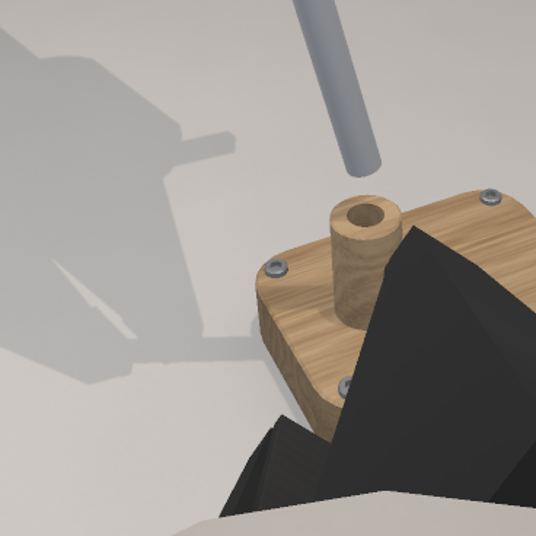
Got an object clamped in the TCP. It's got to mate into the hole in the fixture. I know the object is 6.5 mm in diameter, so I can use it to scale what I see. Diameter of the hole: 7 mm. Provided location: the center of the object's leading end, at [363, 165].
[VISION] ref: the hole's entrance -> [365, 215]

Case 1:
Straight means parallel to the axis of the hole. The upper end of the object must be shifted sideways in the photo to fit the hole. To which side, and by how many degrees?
Right, 12°
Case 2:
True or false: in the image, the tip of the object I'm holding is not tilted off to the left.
True
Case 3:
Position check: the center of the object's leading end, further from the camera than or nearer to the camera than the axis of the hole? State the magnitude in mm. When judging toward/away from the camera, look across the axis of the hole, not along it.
further, 1.0 mm
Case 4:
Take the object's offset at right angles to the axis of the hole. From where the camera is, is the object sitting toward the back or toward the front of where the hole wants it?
back
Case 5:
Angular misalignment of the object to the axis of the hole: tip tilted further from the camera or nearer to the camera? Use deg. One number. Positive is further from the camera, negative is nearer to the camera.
3
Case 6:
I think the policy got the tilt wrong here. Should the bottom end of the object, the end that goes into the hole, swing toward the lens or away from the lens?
toward
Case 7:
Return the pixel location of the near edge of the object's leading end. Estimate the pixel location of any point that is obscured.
[364, 176]
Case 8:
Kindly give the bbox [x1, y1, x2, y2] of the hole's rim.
[346, 203, 384, 227]
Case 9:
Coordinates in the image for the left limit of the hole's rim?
[346, 215]
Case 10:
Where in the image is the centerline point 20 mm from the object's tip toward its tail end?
[335, 74]
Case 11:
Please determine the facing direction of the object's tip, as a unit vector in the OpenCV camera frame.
[0.23, 0.82, 0.52]
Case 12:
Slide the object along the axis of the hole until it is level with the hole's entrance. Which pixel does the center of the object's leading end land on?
[365, 211]
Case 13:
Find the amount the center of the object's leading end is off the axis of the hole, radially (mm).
1.0 mm
